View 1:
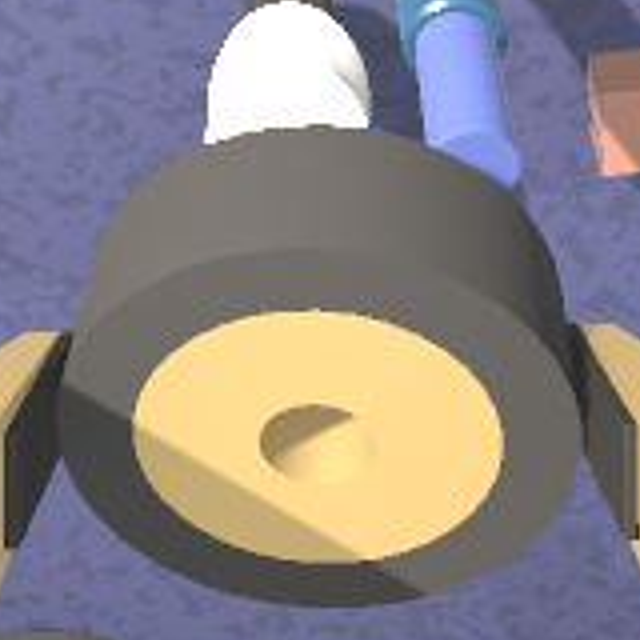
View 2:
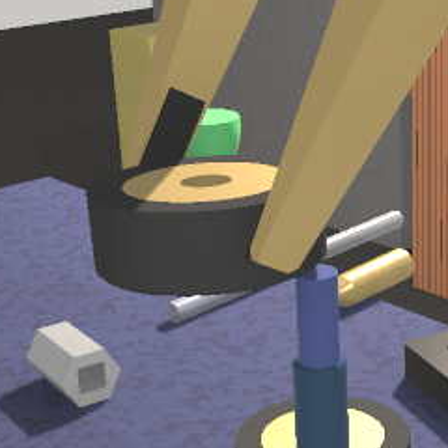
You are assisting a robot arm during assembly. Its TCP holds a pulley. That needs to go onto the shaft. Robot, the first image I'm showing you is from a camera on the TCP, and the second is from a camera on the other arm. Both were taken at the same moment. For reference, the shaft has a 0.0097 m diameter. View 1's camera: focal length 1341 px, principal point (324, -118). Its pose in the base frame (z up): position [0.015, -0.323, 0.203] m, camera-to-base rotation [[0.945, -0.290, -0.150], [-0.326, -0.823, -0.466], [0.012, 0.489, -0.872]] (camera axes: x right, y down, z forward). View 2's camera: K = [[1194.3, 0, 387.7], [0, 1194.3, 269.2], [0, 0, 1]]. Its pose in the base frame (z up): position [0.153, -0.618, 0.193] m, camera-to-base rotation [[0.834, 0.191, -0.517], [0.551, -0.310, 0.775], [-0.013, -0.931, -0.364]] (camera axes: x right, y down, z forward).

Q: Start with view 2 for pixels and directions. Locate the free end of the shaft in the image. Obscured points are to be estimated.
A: (316, 271)
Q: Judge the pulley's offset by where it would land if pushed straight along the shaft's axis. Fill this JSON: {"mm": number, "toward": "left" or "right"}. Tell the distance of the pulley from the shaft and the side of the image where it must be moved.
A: {"mm": 23.1, "toward": "right"}
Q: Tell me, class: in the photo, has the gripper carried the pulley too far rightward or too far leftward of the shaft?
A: It has carried it too far leftward.
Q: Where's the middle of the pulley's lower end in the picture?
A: (212, 259)
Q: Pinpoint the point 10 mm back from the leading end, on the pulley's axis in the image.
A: (208, 216)
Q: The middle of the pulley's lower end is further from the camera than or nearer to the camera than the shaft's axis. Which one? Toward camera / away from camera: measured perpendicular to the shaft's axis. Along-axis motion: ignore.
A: further
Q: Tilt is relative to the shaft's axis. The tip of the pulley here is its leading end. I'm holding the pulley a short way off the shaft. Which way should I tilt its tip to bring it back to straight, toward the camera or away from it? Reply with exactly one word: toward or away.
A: away
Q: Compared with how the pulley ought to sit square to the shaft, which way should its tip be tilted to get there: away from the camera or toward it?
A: Away from the camera
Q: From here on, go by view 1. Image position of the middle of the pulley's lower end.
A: (325, 305)
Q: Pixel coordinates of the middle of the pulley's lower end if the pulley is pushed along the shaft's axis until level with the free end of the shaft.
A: (325, 288)
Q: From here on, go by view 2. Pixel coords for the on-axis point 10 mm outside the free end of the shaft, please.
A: (314, 230)
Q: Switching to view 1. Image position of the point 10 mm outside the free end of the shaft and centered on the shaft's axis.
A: (486, 236)
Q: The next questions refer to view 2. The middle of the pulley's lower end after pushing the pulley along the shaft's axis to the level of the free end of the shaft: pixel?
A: (213, 269)
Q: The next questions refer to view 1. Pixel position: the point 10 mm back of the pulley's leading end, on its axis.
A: (320, 378)
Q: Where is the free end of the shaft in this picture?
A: (475, 168)
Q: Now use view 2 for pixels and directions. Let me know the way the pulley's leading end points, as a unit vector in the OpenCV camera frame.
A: [0.04, 0.95, 0.31]
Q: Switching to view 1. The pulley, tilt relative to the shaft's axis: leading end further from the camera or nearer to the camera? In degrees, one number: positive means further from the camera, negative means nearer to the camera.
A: 1
